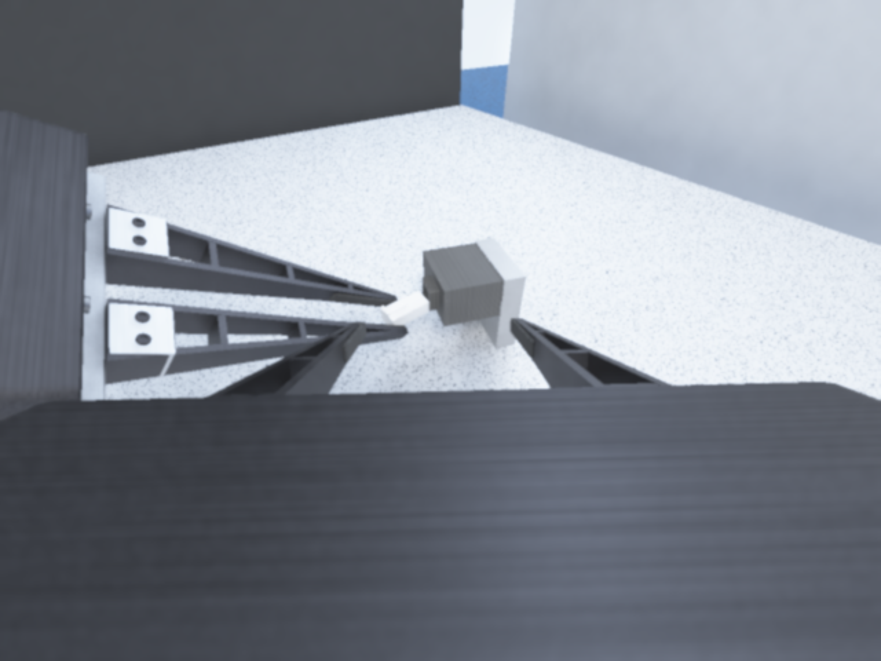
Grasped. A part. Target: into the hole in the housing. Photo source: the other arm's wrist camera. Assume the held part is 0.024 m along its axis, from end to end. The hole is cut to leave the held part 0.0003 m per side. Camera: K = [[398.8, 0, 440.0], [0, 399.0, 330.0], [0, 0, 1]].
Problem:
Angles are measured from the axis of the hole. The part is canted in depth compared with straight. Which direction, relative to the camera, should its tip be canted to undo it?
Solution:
Toward the camera
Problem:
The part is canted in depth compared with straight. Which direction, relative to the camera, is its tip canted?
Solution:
Away from the camera
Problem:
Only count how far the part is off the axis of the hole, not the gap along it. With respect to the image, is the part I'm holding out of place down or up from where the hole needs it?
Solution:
down
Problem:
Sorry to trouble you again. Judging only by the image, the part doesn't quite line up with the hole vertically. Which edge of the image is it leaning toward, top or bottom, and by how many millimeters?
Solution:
Bottom, 4.0 mm
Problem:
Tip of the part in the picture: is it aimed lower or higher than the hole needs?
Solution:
higher
